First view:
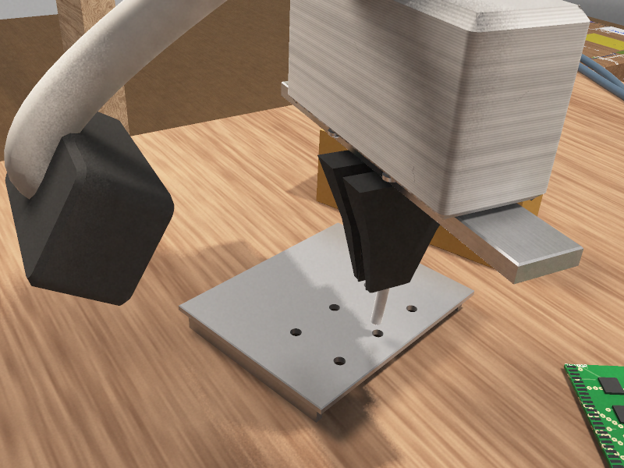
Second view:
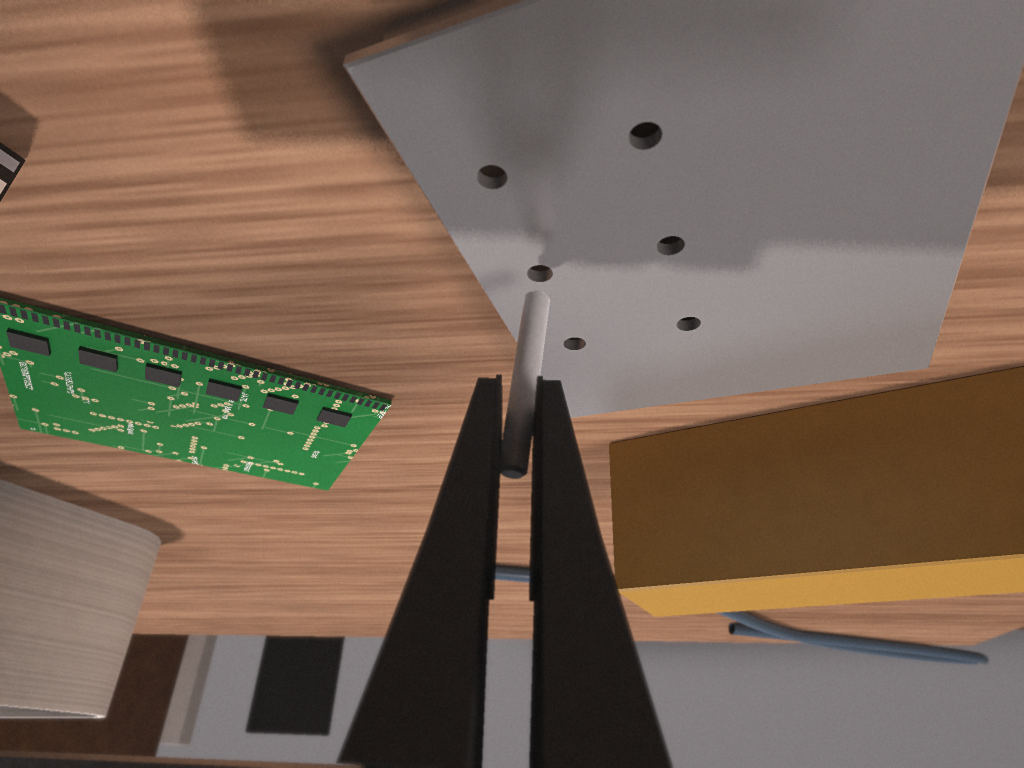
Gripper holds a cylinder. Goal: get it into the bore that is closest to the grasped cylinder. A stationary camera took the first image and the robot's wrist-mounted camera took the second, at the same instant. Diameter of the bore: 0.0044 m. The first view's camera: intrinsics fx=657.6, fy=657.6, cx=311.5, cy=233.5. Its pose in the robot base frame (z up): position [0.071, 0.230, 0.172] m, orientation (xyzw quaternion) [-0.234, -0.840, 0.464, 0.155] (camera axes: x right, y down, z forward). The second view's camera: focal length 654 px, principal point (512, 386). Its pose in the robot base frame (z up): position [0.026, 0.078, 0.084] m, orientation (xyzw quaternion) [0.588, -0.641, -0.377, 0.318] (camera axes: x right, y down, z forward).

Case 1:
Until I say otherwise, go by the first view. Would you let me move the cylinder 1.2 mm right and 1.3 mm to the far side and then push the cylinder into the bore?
Not yet. Swing the cylinder's tail end 5 degrees left and 4 degrees to the far side, pivoting on its tip. Then make that move, and slide it straight in.
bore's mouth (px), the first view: (377, 333)
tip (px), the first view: (375, 322)
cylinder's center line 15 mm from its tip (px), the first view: (382, 291)
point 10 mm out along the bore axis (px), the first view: (380, 312)
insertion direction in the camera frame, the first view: [-0.04, 0.85, 0.52]
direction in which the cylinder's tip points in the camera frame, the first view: [-0.11, 0.81, 0.58]
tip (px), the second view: (537, 296)
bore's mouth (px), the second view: (539, 273)
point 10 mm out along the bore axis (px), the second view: (539, 321)
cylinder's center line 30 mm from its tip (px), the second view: (513, 466)
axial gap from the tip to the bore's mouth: 6.3 mm
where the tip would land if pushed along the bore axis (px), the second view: (538, 267)
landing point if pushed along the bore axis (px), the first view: (374, 335)
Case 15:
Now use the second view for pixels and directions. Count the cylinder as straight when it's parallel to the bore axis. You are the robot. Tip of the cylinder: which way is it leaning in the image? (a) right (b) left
a
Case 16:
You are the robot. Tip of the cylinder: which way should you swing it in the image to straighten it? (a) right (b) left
b
